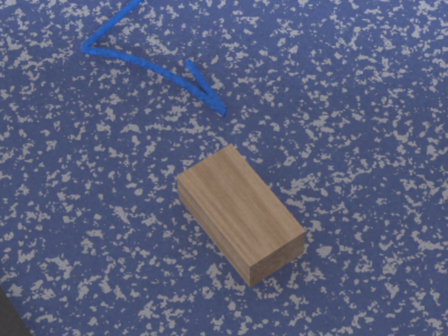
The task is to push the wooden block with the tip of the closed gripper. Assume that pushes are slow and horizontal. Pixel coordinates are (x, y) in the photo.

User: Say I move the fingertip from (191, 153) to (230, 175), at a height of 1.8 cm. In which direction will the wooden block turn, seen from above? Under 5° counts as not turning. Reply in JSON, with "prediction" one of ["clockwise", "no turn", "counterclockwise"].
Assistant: {"prediction": "clockwise"}
